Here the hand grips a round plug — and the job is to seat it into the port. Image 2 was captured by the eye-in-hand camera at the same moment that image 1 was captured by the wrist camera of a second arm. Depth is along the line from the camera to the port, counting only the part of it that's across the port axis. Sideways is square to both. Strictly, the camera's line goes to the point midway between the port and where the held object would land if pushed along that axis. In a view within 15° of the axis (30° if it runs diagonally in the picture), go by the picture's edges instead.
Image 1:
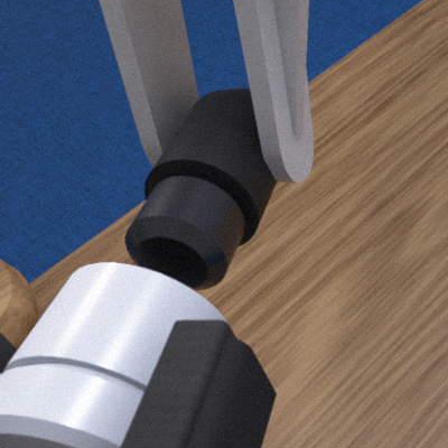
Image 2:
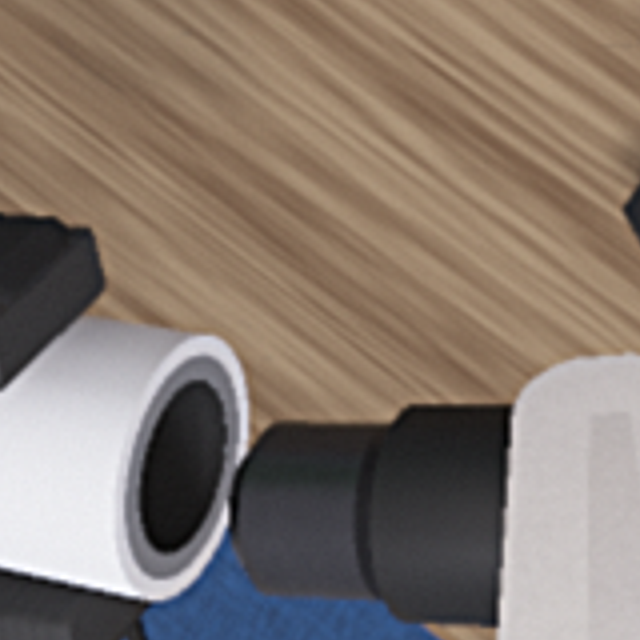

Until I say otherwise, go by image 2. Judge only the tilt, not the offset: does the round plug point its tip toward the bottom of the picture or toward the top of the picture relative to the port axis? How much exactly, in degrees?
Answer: Down, 8°
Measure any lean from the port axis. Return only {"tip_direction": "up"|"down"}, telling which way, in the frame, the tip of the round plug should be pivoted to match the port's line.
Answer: {"tip_direction": "up"}
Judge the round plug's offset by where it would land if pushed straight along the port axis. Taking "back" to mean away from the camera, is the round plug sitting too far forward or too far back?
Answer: too far forward
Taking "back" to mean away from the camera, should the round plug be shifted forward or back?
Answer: back
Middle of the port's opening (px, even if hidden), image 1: (153, 319)
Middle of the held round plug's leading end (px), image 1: (172, 264)
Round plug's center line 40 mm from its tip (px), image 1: (246, 124)
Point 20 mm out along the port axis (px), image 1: (209, 223)
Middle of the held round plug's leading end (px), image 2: (255, 506)
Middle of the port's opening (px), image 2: (184, 466)
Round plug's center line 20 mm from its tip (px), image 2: (483, 513)
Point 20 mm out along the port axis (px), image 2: (399, 508)
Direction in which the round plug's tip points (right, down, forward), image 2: [-0.94, 0.08, 0.33]
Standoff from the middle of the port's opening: 8.2 mm
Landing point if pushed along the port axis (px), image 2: (168, 489)
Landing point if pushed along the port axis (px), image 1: (147, 306)
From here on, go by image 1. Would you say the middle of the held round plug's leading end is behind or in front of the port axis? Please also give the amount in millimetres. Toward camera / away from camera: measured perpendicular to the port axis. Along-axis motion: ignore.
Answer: In front, 2.3 mm
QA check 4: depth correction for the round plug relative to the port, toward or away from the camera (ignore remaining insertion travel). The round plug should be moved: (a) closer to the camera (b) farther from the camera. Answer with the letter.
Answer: b
